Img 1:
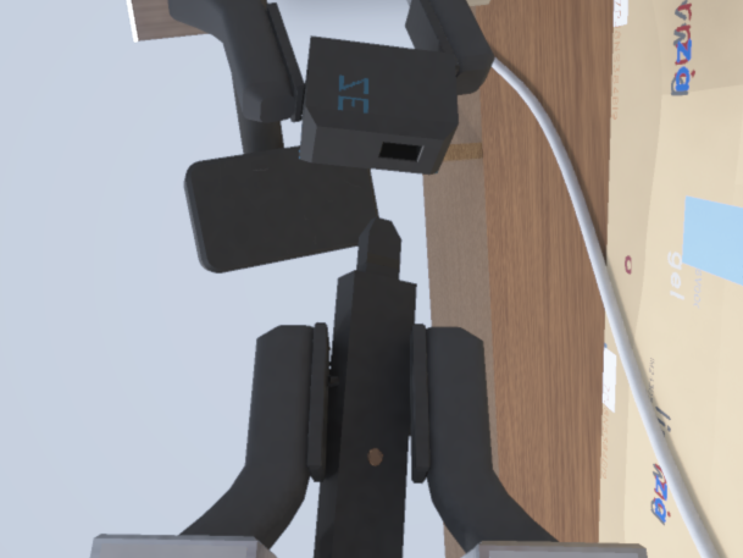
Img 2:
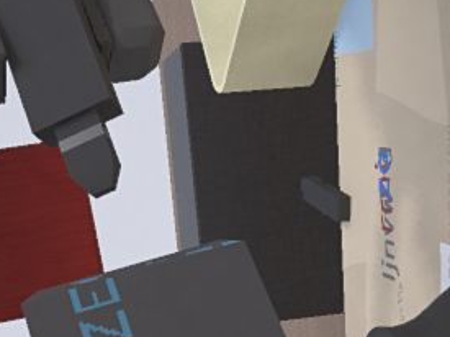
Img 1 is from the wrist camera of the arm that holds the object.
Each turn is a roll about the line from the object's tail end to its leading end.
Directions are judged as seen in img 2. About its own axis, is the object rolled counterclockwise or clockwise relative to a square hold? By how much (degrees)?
Counterclockwise, 29°
